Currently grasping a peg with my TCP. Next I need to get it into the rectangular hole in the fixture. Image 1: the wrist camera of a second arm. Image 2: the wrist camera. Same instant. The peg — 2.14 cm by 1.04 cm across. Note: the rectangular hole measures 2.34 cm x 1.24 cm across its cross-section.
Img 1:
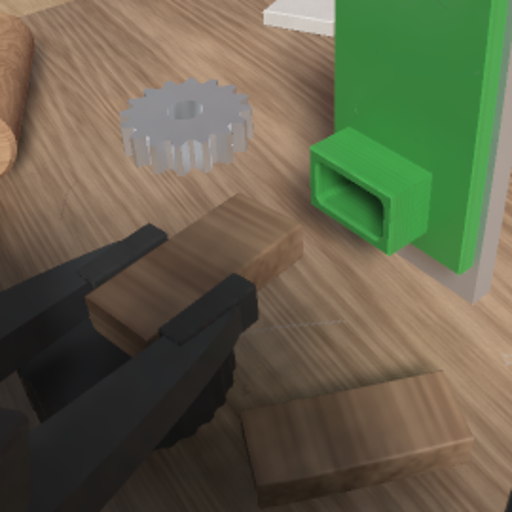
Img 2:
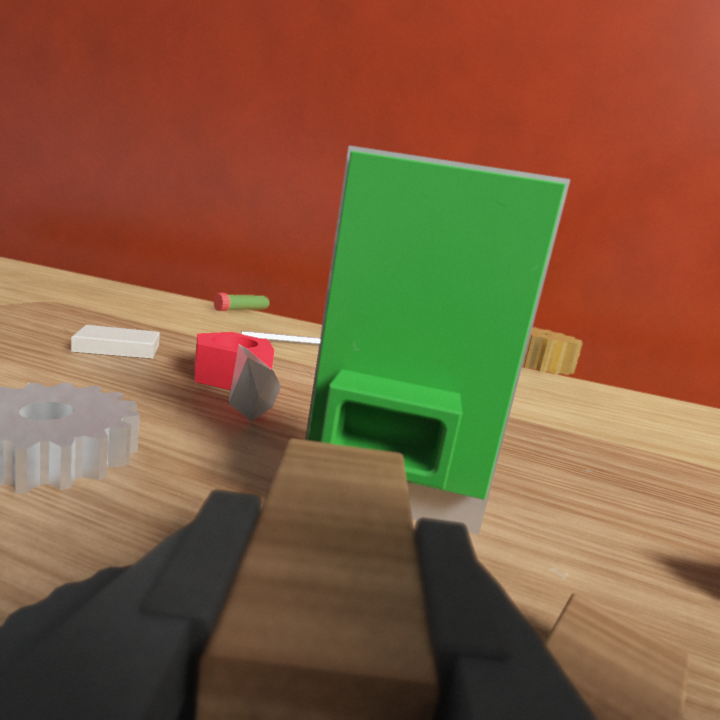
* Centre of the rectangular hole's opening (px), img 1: [348, 201]
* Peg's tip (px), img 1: [269, 224]
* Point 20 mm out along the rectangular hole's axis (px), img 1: [288, 235]
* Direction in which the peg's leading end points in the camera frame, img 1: [0.65, -0.49, 0.58]
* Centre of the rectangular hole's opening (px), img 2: [387, 438]
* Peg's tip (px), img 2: [342, 471]
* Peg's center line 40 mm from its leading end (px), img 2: [322, 641]
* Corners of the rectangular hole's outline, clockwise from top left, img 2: [340, 401], [445, 423], [433, 474], [332, 451]
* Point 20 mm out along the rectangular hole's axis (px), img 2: [375, 478]
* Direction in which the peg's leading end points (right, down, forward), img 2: [0.02, -0.24, 0.97]
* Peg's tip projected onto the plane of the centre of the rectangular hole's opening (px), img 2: [360, 431]
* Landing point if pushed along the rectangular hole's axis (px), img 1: [331, 190]
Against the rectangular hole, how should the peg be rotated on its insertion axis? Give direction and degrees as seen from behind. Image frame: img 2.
Clockwise 2°
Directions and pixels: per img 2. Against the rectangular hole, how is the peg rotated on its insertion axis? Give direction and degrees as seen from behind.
Anticlockwise 2°
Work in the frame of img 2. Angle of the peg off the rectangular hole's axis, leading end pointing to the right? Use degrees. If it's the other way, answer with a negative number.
-8
